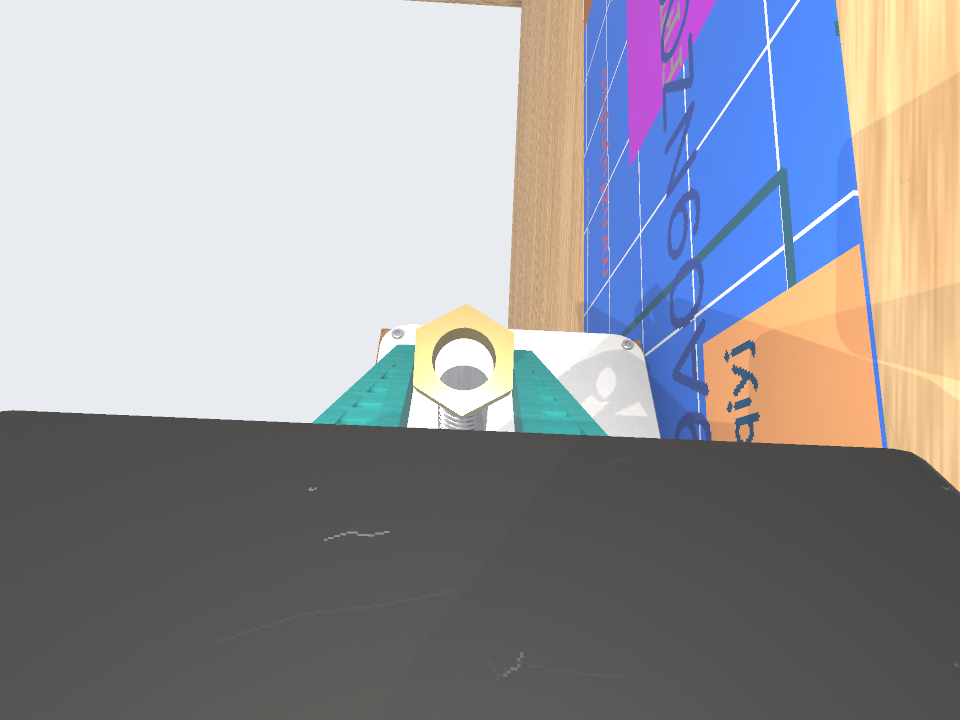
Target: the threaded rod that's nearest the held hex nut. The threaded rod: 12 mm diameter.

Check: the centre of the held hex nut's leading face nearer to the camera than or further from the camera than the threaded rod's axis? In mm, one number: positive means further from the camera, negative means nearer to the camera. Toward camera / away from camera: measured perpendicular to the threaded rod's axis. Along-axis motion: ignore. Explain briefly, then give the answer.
Leading end at (464, 367), threaded rod at (464, 384)
Gap along the axis ≈ 9.3 mm
Pushed straight on, it lands at (463, 393)
Its miss has a component of 9.1 px nearer to the camera
Scale that way ≈ 3.58 px/mm
Offset = 9.1 / 3.58 = 2.5 mm
Answer: -2.5
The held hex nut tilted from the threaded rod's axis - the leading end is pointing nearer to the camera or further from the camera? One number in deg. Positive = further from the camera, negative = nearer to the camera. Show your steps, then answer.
Leading end at (464, 367)
10 mm back along its center line: (464, 359)
If it were straight, that would be at (465, 335)
The difference has a component of 19.1 px nearer to the camera
At about 3.87 px/mm, that's 19.1 / 3.87 = 4.9 mm
Its rear end leans asin(4.9 / 10) = 29° that way, so its leading end points further from the camera
Answer: 29
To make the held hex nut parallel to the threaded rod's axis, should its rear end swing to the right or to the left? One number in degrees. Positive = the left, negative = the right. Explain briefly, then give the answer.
Leading end at (464, 367)
10 mm back along its center line: (464, 359)
If it were straight, that would be at (465, 335)
The difference has a component of 0.6 px to the left
At about 5.1 px/mm, that's 0.6 / 5.1 = 0.1 mm
Its rear end leans asin(0.1 / 10) = 1° that way, so its leading end points to the right
Answer: -1
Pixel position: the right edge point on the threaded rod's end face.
(489, 385)
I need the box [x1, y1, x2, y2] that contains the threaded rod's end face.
[438, 364, 489, 405]
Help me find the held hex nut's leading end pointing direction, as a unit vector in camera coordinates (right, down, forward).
[-0.02, 0.17, 0.98]
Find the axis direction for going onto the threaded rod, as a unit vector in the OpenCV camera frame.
[-0.05, 0.64, 0.77]
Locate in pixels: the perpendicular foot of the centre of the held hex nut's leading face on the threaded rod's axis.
(465, 358)
